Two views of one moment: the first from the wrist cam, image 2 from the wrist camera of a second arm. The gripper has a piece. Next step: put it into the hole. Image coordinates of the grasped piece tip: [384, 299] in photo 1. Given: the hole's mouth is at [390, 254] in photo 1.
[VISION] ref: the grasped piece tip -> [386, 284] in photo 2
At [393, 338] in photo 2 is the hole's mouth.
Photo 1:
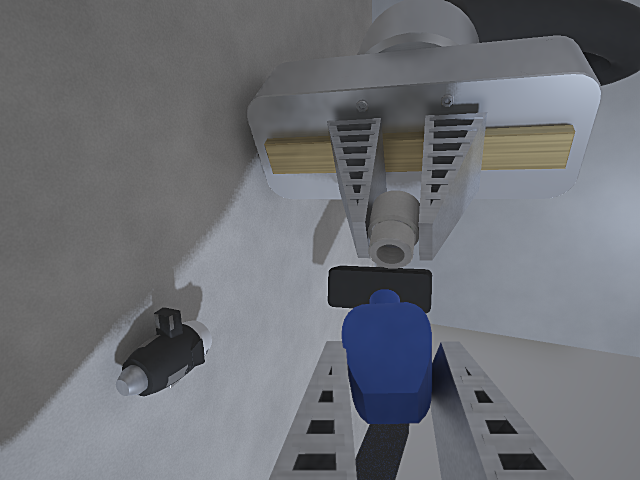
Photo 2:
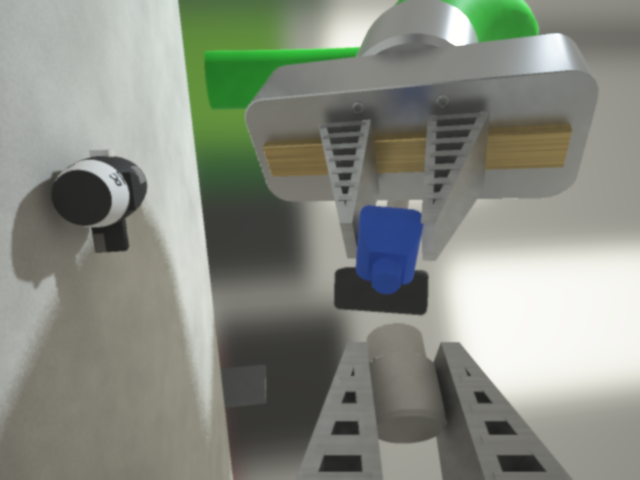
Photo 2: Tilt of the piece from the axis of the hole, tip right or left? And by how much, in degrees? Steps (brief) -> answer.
Tip at [386, 284]
30 mm back along its center line: [388, 228]
If it were straight, that would be at [376, 219]
The difference has a component of 10.9 px right
At about 2.81 px/mm, that's 10.9 / 2.81 = 3.9 mm
Its back end leans asin(3.9 / 30) = 7° that way, so its tip points left
Answer: left, 7°

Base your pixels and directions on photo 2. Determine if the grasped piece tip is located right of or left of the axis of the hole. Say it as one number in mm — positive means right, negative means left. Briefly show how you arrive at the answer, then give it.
Tip at [386, 284], hole at [393, 338]
Gap along the axis ≈ 20.4 mm
Pushed straight in, it lands at [394, 342]
Its miss has a component of 0.1 px right
Scale that way ≈ 3.77 px/mm
Offset = 0.1 / 3.77 = 0.0 mm
Answer: 0.0

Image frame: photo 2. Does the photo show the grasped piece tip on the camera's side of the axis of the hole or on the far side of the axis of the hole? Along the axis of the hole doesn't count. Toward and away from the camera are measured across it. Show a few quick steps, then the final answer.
Tip at [386, 284], hole at [393, 338]
Gap along the axis ≈ 20.4 mm
Pushed straight in, it lands at [394, 342]
Its miss has a component of 4.2 px away from the camera
Scale that way ≈ 2.03 px/mm
Offset = 4.2 / 2.03 = 2.1 mm
Answer: far side

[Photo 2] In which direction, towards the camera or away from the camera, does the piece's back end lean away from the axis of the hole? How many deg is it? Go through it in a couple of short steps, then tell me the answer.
Tip at [386, 284]
30 mm back along its center line: [388, 228]
If it were straight, that would be at [376, 219]
The difference has a component of 9.9 px away from the camera
At about 2.04 px/mm, that's 9.9 / 2.04 = 4.9 mm
Its back end leans asin(4.9 / 30) = 9° that way, so its tip points towards the camera
Answer: away, 9°
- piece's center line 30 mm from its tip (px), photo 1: [390, 390]
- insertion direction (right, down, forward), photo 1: [0.22, -0.70, 0.69]
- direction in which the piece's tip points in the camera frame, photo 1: [0.08, -0.59, 0.80]
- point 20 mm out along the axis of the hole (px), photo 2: [385, 280]
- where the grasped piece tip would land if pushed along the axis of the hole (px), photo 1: [391, 250]

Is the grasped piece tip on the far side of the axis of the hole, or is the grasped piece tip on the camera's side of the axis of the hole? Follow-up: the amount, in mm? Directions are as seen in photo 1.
camera's side, 2.1 mm

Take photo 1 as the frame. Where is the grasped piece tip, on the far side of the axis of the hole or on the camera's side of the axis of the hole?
camera's side

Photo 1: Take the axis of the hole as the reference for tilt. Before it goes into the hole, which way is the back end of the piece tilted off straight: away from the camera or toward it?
The back end is tilted 9° toward the camera.

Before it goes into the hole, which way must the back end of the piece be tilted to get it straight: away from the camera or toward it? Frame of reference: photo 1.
The back end must be tilted 9° away from the camera.
